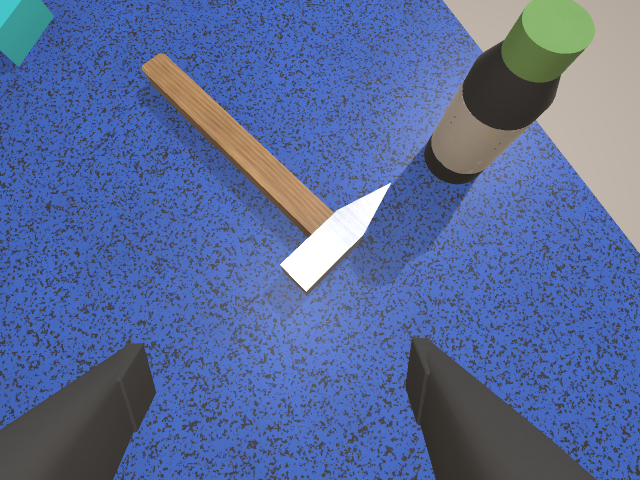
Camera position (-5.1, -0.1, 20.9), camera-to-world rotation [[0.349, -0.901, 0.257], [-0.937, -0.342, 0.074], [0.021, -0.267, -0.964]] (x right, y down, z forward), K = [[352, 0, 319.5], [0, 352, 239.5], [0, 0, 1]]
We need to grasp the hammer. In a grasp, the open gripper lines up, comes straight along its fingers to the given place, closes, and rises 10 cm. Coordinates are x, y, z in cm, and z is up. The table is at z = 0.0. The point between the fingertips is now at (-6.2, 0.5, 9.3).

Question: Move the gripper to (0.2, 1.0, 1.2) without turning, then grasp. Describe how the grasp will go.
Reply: It's held firmly, and lifts cleanly.

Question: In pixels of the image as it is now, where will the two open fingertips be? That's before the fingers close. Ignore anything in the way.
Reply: (257, 242) and (394, 240)

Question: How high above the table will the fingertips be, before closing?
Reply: 1.2 cm
